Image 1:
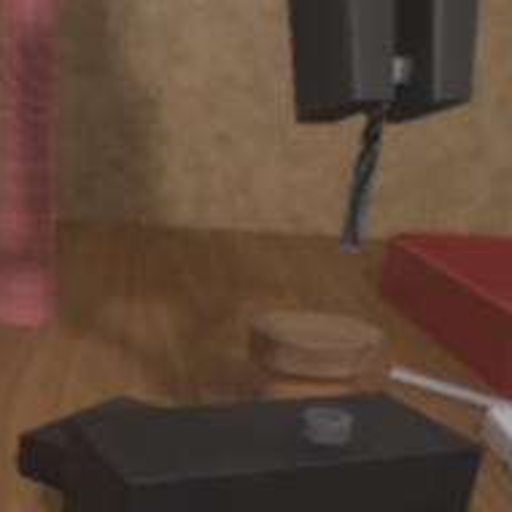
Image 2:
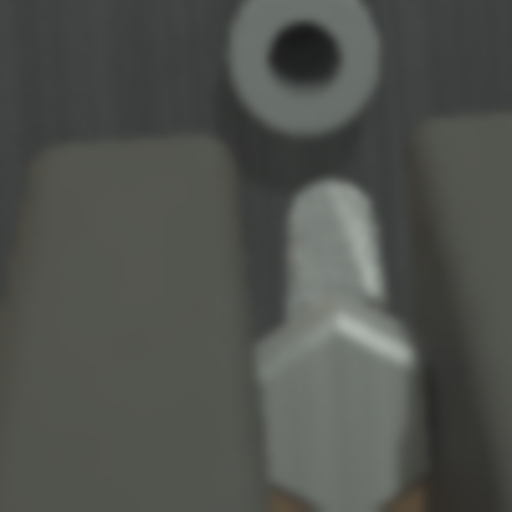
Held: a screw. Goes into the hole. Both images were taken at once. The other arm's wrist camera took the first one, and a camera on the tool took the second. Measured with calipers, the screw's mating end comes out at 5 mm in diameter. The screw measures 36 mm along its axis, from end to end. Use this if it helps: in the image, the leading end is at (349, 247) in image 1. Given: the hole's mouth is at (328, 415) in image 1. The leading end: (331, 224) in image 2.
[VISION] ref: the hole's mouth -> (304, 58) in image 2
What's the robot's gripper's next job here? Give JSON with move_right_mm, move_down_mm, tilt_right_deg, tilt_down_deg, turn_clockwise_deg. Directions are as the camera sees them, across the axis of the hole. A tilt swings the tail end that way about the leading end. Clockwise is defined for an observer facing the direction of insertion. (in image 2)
{"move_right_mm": -0.2, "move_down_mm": -3.0, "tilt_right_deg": 2, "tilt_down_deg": 0, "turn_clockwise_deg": 0}
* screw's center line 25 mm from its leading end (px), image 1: (375, 119)
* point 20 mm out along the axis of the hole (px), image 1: (343, 327)
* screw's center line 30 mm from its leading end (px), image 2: (342, 383)
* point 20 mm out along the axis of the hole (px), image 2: (316, 113)
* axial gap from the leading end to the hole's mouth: 36.4 mm
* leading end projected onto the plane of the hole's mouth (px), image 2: (307, 101)
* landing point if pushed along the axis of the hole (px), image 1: (321, 410)
